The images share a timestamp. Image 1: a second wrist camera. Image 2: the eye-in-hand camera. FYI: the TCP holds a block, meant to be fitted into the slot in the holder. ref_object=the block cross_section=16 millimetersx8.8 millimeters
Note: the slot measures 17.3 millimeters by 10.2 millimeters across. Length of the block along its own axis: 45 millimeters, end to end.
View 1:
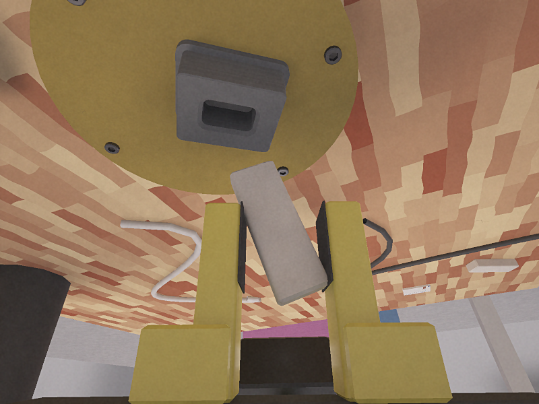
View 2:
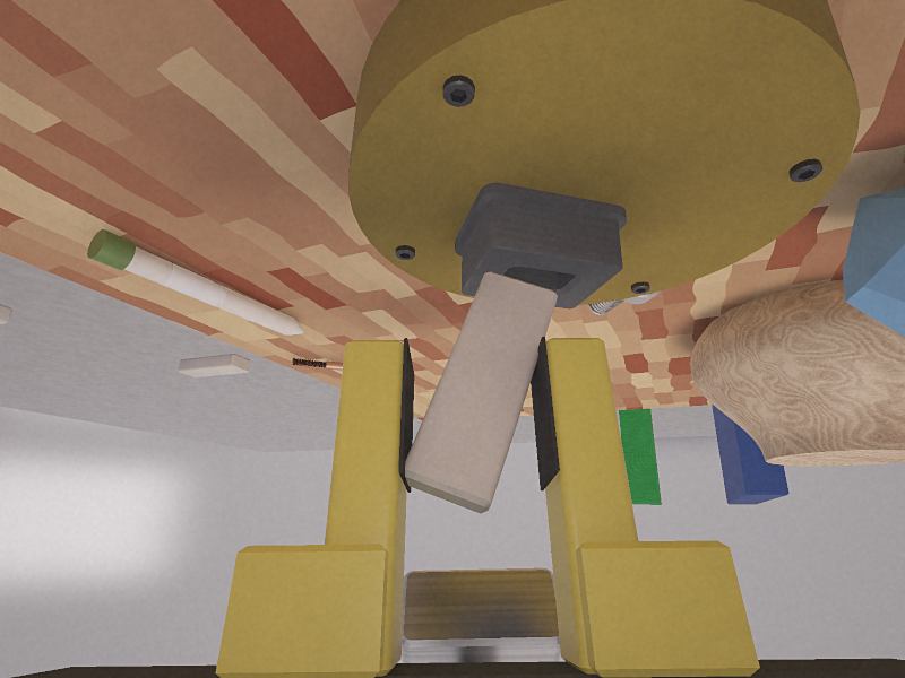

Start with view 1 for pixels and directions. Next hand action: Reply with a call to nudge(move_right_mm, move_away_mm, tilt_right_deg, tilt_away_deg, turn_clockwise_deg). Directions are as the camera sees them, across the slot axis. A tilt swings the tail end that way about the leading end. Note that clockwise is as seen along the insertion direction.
nudge(-8.1, -14.7, -20, -7, 15)
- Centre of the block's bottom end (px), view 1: (251,171)
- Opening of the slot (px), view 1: (228,118)
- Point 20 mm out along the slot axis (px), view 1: (226,163)
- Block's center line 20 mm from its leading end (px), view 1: (272,220)
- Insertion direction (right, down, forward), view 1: [-0.04, -0.81, 0.58]
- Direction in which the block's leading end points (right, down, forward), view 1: [-0.37, -0.84, 0.41]
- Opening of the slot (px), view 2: (537,282)
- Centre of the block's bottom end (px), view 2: (519,290)
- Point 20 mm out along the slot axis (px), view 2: (540,358)
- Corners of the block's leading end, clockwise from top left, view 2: (489,271), (554,291), (548,309), (486,290)
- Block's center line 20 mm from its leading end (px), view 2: (490,369)
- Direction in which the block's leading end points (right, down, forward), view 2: [0.35, -0.82, 0.46]
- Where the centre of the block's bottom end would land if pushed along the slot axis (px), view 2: (518,249)
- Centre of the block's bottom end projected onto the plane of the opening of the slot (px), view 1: (251,151)

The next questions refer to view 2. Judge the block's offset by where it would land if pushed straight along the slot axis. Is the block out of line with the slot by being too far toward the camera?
Yes
